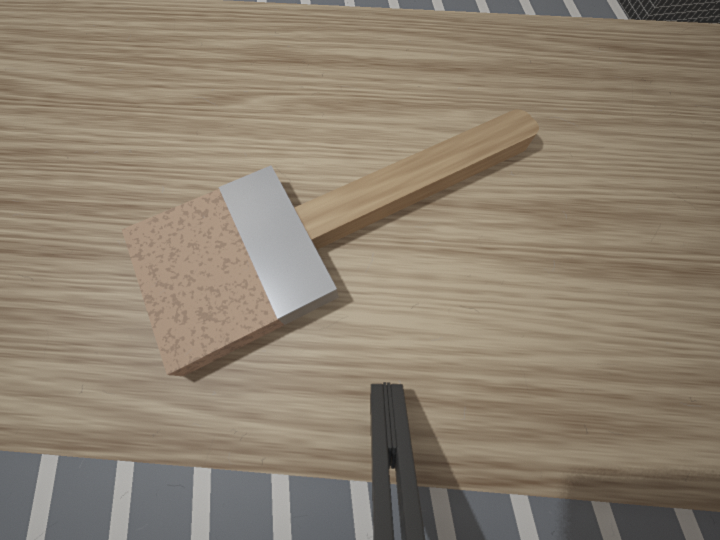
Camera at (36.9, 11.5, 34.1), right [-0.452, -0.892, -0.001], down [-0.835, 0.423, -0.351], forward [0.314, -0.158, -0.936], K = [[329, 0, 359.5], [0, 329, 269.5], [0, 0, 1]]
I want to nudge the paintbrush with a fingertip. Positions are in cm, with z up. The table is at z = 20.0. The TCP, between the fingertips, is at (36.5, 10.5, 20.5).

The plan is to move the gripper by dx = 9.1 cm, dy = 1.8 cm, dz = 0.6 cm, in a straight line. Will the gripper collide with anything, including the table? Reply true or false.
true
